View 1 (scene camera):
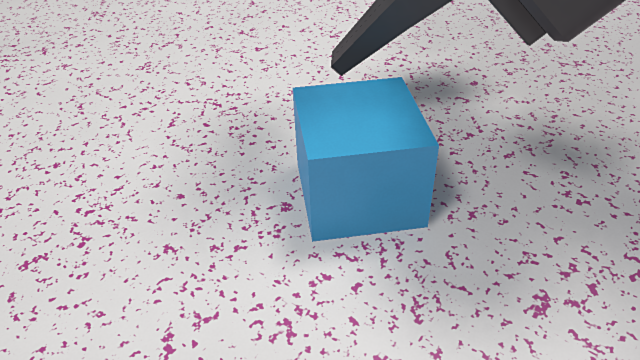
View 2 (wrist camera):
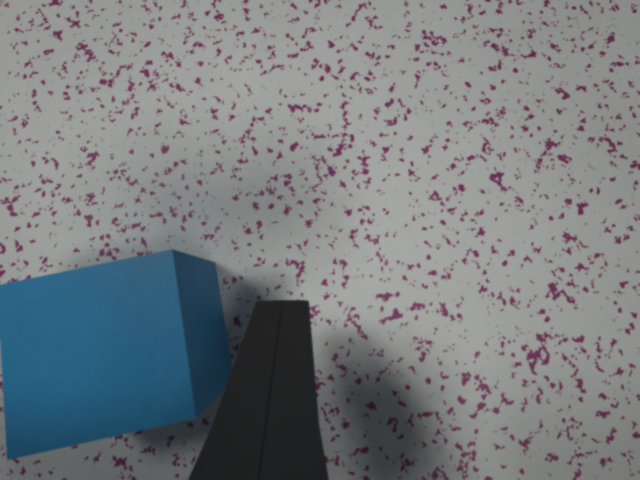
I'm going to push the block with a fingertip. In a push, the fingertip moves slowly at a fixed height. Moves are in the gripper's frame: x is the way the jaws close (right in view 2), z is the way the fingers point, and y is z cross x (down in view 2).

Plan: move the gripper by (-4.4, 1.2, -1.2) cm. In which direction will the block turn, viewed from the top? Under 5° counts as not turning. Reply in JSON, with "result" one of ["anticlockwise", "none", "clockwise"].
{"result": "clockwise"}

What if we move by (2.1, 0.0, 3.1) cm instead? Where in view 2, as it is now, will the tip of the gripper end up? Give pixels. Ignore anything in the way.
(350, 238)

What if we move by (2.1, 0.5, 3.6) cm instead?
(348, 241)

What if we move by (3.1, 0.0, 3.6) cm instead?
(379, 230)

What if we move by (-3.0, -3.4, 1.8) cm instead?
(162, 163)
